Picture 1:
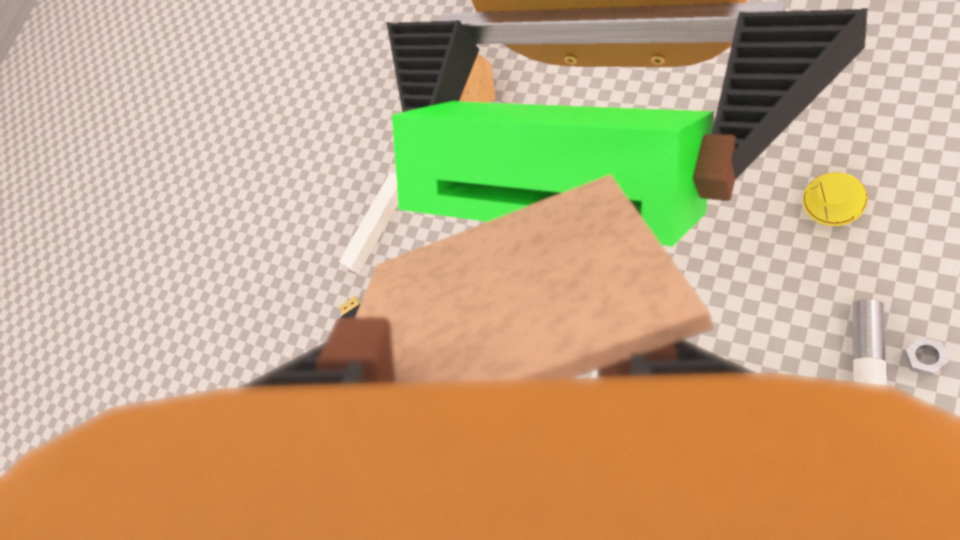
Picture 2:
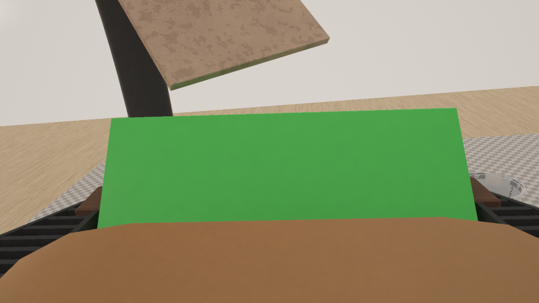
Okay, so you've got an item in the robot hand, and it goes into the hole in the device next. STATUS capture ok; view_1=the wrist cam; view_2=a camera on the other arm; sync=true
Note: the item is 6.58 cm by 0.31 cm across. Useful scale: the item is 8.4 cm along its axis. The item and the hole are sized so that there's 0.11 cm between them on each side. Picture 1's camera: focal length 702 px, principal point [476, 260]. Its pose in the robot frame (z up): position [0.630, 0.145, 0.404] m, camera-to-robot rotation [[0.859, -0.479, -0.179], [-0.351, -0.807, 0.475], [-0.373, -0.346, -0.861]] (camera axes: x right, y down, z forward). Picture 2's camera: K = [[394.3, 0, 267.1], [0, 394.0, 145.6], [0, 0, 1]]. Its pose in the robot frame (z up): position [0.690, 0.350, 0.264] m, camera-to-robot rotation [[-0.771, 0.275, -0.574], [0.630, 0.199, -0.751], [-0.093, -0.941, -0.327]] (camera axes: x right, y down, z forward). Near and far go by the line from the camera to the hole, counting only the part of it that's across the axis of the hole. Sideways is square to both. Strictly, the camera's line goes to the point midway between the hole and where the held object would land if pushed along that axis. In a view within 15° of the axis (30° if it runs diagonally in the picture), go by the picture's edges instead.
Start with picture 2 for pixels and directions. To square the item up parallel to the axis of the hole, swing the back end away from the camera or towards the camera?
Towards
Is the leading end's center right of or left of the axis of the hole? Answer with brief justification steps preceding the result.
Leading end at [258, 61], hole at [270, 141]
Gap along the axis ≈ 29.8 mm
Pushed straight in, it lands at [258, 141]
Its miss has a component of 11.5 px left
Scale that way ≈ 3.07 px/mm
Offset = 11.5 / 3.07 = 3.7 mm
Answer: Left
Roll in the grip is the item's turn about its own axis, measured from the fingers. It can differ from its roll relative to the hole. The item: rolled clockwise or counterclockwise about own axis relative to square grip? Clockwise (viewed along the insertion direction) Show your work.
Across its leading end, its midline runs from [171, 88] to [328, 40]
Square in the fingers, that would run from [175, 107] to [336, 19]
So it's rolled about 20° counterclockwise
Answer: Counterclockwise
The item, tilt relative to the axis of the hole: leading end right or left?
Right
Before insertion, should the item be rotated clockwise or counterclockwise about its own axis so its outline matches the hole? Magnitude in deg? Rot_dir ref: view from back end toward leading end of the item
20 degrees clockwise
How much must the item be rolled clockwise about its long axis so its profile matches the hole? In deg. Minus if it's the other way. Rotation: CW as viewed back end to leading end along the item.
+20
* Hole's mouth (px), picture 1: [531, 197]
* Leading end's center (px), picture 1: [492, 225]
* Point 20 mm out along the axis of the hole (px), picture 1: [498, 214]
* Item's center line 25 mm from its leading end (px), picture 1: [494, 258]
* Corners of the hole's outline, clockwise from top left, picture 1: [436, 179], [642, 200], [641, 219], [437, 194]
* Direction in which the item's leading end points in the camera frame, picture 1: [0.01, -0.35, 0.94]
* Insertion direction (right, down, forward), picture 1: [0.51, -0.30, 0.80]
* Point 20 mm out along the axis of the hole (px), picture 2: [269, 86]
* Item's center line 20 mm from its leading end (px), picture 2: [230, 22]
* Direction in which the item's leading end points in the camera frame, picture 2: [0.51, 0.80, -0.32]
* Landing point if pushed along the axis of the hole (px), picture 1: [542, 199]
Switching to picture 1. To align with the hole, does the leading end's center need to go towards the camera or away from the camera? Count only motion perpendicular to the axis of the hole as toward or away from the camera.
Away
